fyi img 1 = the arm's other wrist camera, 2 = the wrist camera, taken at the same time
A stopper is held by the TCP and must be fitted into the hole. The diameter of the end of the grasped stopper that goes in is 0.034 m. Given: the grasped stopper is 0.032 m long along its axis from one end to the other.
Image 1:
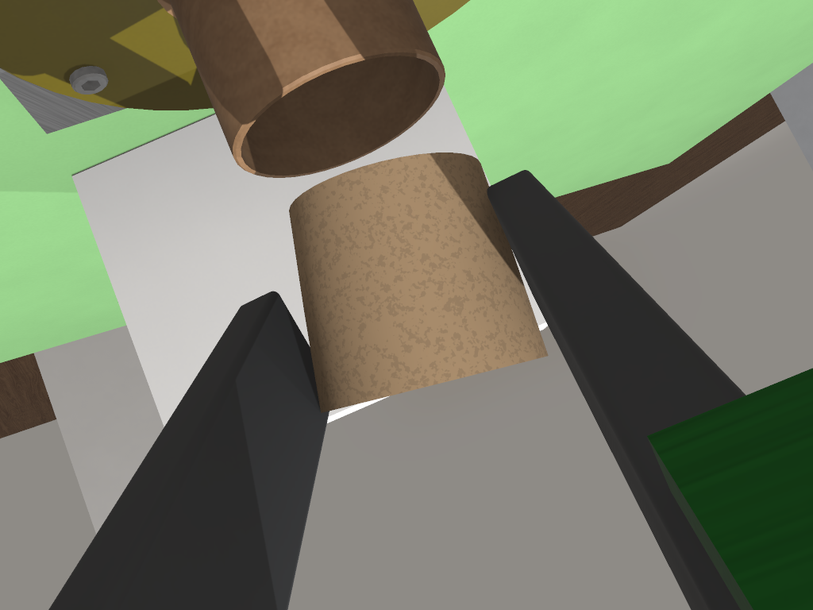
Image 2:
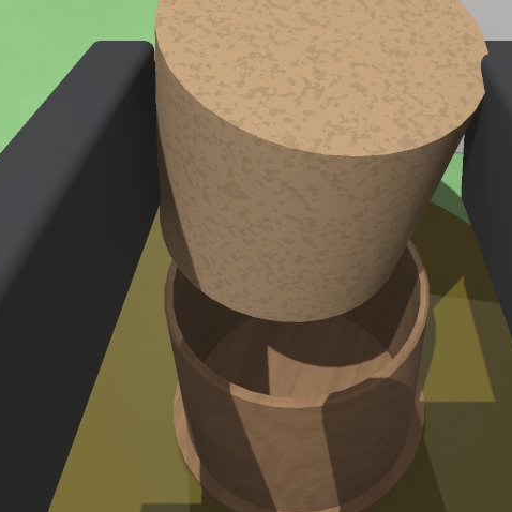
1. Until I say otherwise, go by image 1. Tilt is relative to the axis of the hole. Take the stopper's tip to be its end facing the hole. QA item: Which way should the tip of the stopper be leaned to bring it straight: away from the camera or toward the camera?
The tip should be leaned 2° away from the camera.
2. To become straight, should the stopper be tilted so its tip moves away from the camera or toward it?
It should be tilted so its tip moves away from the camera.
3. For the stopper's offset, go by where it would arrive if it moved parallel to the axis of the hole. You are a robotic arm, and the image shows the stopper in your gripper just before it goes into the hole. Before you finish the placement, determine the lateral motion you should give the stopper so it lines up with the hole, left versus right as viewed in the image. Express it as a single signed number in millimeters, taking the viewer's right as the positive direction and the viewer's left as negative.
-1.8 mm
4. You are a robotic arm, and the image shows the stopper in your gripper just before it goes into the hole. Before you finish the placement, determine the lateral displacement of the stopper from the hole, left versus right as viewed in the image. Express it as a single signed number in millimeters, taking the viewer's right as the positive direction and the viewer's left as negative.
+1.8 mm
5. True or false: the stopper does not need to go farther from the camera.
True
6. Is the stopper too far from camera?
Yes
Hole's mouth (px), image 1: [342, 121]
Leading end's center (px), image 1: [385, 191]
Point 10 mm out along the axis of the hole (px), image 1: [366, 176]
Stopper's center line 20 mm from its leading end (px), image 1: [416, 311]
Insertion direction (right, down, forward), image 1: [-0.39, -0.91, 0.15]
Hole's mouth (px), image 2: [296, 285]
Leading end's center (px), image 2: [282, 218]
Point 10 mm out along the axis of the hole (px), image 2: [295, 241]
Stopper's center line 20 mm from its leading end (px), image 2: [307, 109]
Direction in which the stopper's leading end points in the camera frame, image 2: [-0.17, 0.69, 0.71]
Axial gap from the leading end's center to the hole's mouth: 13.4 mm
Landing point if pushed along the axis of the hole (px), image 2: [284, 279]
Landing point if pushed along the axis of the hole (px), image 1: [353, 119]
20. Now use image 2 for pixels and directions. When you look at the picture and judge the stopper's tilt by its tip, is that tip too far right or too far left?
The tip is too far left.
